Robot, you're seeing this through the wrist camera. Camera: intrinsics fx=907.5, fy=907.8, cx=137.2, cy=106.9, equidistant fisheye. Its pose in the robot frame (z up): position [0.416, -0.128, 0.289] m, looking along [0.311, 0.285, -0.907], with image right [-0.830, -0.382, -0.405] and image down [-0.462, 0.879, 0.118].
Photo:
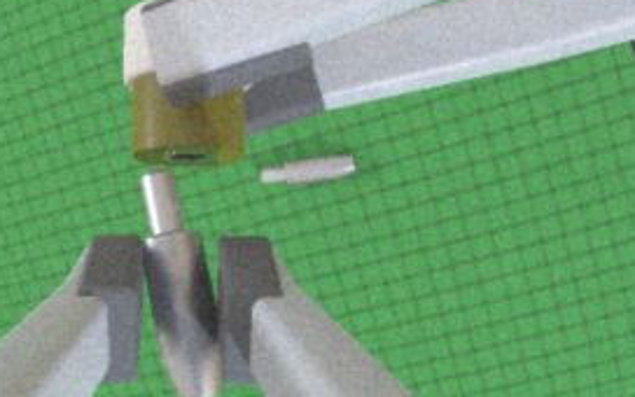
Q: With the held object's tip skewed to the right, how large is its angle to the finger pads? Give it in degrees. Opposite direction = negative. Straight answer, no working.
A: -12

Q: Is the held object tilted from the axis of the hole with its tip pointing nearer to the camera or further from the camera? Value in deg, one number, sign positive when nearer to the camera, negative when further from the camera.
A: 0

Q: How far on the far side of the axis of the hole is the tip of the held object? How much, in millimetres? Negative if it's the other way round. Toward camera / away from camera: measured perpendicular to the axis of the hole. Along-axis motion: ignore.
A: 0.1

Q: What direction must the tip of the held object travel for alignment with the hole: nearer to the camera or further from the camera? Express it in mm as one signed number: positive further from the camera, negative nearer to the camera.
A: -0.1

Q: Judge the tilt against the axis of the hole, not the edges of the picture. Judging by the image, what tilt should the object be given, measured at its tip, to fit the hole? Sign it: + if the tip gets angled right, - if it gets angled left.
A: 12°

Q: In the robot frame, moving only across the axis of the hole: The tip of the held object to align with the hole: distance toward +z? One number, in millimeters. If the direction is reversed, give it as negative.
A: -1.8

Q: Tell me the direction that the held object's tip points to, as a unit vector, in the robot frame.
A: [0.68, -0.69, -0.26]

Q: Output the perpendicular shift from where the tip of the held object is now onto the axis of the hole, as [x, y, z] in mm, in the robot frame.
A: [-4.4, -2.1, -1.8]

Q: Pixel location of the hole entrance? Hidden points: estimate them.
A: (188, 156)

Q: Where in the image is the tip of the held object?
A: (156, 171)

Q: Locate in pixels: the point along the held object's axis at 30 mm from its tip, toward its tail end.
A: (193, 355)

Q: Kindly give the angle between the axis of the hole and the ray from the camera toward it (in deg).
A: 79°

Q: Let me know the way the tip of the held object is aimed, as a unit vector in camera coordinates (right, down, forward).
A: [-0.19, -0.95, 0.25]

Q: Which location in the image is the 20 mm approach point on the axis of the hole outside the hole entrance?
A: (187, 281)

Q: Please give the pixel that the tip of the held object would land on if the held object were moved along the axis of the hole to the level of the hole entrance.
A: (156, 156)
